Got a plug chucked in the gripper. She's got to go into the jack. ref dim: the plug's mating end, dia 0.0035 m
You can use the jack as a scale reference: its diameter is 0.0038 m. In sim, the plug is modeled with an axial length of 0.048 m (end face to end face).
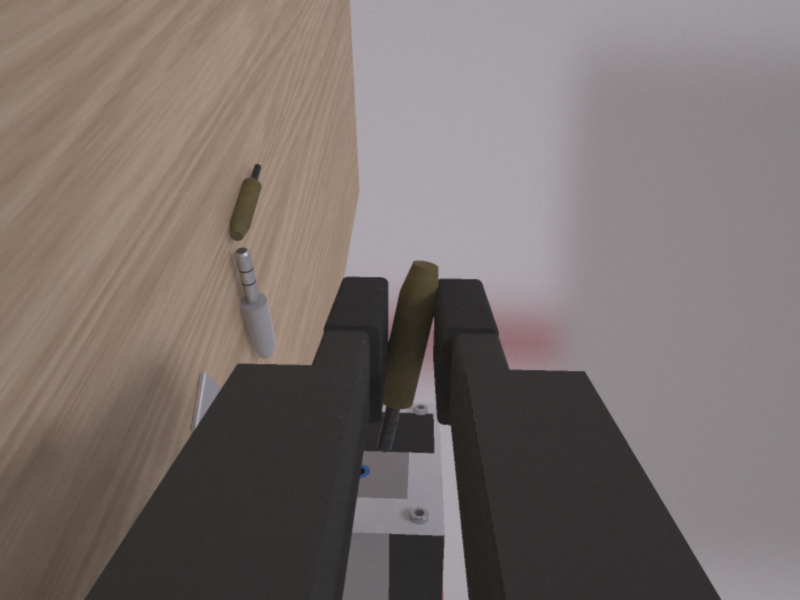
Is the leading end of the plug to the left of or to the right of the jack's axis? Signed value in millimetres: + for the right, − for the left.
6.3
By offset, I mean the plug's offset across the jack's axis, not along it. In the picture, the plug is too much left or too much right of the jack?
Too much right
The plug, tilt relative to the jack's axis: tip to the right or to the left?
Left
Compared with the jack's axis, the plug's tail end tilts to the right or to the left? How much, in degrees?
Right, 11°
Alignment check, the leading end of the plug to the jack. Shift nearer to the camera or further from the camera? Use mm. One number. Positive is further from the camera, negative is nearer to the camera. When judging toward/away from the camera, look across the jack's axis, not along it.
1.8
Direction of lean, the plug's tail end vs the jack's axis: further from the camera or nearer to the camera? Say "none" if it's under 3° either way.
none
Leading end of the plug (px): [383, 449]
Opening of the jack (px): [357, 471]
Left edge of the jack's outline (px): [350, 471]
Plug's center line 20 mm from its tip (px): [400, 376]
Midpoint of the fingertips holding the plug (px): [411, 320]
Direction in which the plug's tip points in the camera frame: [-0.20, 0.92, 0.33]
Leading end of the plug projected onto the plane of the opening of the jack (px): [383, 475]
